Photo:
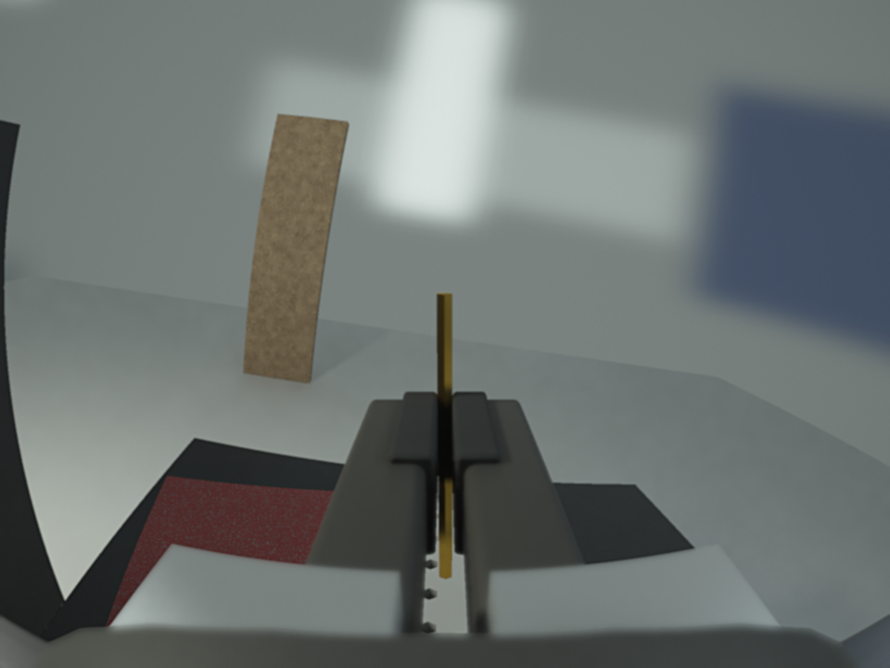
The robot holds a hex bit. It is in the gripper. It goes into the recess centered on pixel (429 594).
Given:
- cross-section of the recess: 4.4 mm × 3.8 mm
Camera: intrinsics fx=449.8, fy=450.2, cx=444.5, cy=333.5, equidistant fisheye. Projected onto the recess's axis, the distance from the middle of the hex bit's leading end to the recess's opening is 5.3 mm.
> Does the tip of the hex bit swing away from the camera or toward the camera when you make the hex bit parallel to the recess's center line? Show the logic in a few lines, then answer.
If it were straight, the hex bit would be seen about 48° from end-on
It's seen about 52° from end-on
Its rear end leans 52 - 48 = 4° away from the camera, so its tip points toward the camera
=> Away
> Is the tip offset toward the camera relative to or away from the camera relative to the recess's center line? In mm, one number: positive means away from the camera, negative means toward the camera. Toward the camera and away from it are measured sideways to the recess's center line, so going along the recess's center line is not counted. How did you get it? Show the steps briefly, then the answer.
Tip at [445, 575], recess at [429, 594]
Gap along the axis ≈ 5.3 mm
Pushed straight in, it lands at [445, 590]
Its miss has a component of 3.1 px away from the camera
Scale that way ≈ 2.7 px/mm
Offset = 3.1 / 2.7 = 1.1 mm
=> 1.1
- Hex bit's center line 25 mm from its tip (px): [445, 486]
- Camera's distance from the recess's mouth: 11.6 cm
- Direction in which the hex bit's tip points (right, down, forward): [0.00, 0.99, 0.13]
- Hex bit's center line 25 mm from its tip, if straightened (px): [445, 490]
